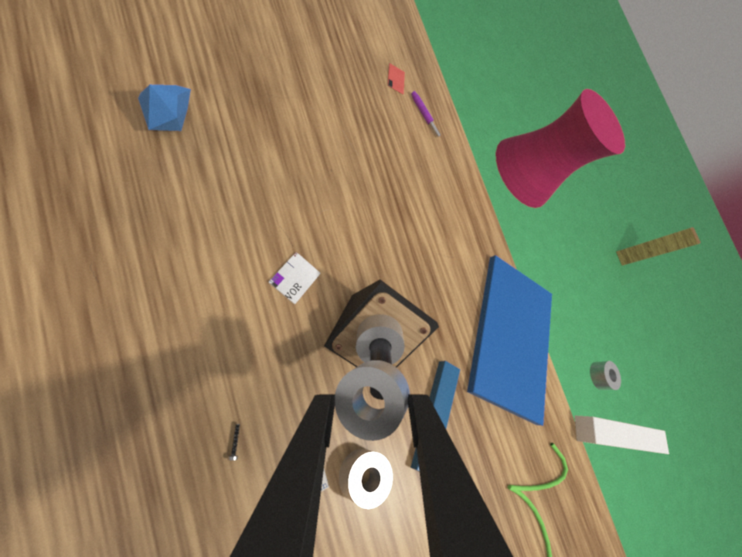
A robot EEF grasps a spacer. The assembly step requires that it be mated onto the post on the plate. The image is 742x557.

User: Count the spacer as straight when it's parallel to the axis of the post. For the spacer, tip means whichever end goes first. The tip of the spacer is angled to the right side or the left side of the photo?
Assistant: It is angled to the right side.
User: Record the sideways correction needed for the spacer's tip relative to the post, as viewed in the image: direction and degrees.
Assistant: Left, 15°
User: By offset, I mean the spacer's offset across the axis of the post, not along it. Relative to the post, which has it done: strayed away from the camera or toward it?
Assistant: toward
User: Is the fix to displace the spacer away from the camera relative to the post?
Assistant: Yes
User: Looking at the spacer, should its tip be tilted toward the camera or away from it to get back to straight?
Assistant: toward
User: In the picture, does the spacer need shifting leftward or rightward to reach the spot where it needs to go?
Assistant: It needs shifting rightward.
